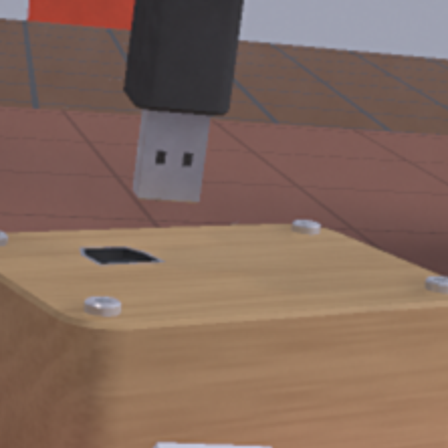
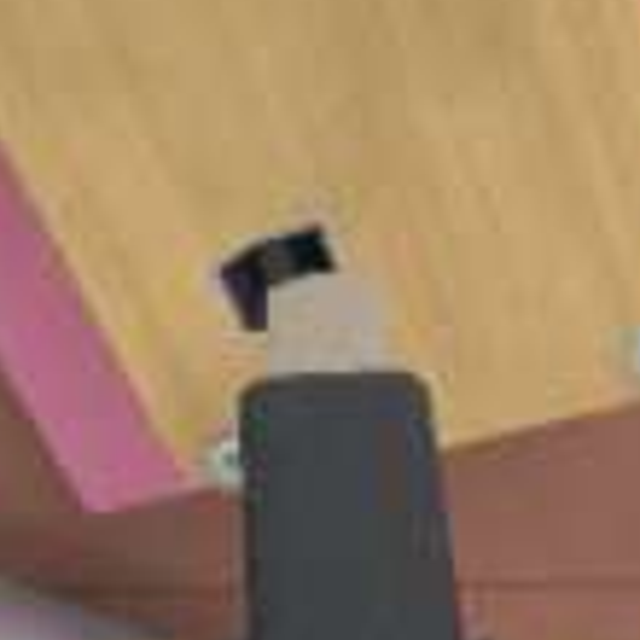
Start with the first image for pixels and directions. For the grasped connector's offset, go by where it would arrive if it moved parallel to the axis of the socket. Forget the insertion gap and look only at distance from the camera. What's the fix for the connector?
Move it away from the camera.
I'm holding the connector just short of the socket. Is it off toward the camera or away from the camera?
It's off toward the camera.
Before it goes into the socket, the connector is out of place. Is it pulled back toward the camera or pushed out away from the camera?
Pulled back
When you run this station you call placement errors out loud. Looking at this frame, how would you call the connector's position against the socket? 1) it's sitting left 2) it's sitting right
2
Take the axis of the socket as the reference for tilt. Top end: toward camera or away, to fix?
away
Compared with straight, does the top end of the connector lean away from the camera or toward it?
toward
